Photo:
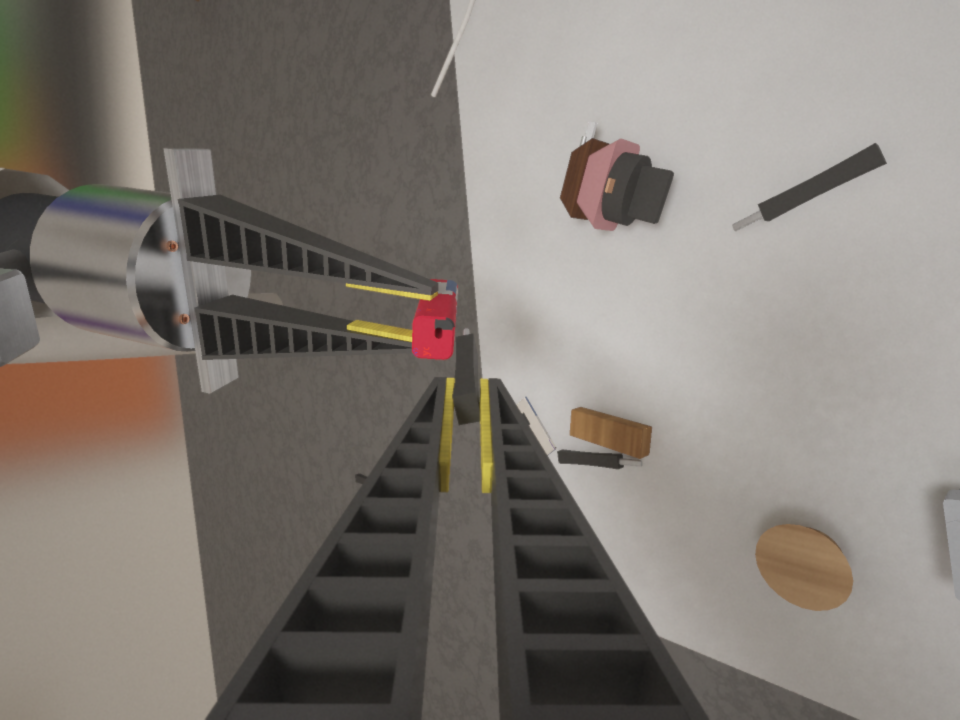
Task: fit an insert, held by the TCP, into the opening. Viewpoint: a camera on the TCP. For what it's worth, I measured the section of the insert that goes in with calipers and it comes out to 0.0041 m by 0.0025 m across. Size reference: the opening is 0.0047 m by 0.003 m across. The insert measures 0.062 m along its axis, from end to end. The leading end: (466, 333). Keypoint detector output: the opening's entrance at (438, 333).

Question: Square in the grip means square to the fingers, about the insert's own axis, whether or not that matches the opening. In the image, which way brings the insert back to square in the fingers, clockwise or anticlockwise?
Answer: clockwise
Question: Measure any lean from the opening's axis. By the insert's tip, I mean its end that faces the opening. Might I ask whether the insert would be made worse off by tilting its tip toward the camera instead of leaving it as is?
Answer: No
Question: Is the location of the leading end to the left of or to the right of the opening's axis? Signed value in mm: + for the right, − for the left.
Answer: 10.7
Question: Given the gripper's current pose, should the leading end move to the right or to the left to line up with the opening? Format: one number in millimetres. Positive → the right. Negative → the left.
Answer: -10.7
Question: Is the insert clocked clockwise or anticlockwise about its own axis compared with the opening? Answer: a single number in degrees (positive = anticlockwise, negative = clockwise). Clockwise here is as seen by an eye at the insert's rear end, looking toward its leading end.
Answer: 15
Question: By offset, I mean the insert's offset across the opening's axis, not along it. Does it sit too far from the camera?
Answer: No.
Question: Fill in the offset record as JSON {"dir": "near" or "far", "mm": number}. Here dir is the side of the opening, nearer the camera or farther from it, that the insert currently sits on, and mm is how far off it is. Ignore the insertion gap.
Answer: {"dir": "near", "mm": 1.4}
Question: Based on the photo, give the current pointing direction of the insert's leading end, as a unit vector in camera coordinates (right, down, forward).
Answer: [-0.02, -0.37, 0.93]
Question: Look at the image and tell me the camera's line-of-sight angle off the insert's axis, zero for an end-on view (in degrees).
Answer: 19
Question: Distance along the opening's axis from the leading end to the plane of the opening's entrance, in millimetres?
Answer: 0.9 mm
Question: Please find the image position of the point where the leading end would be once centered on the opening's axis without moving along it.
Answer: (438, 333)
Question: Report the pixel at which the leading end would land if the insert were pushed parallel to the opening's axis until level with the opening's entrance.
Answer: (466, 332)
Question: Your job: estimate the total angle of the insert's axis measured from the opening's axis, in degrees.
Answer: 2
